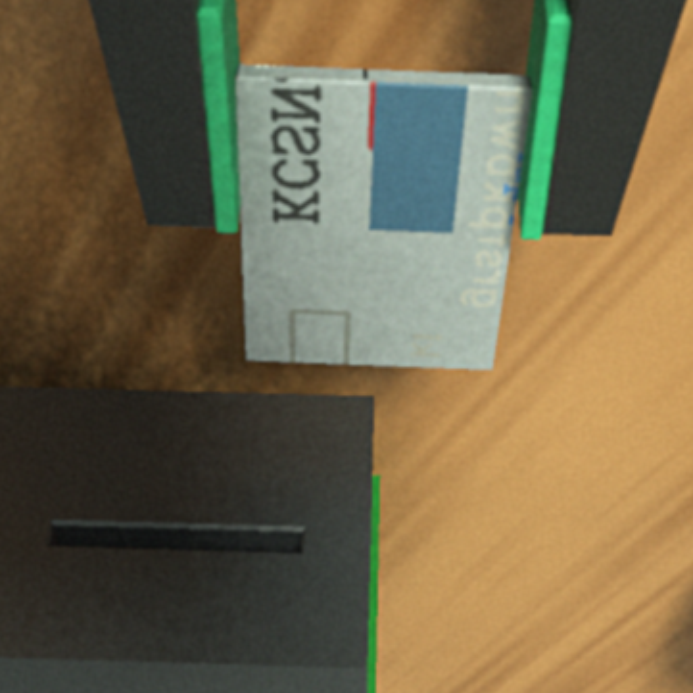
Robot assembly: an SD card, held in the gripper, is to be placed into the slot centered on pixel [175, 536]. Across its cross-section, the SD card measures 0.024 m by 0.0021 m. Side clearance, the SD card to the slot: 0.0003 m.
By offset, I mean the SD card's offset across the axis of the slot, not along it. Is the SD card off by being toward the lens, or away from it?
Away from the lens, 12 mm.

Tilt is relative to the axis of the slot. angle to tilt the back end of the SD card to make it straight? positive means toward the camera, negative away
+2°

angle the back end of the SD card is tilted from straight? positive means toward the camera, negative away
-2°

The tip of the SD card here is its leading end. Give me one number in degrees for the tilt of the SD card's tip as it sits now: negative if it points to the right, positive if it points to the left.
+2°

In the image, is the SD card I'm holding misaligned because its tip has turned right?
No

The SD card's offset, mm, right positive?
20 mm

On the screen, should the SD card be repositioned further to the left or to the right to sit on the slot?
It should be repositioned further to the left.
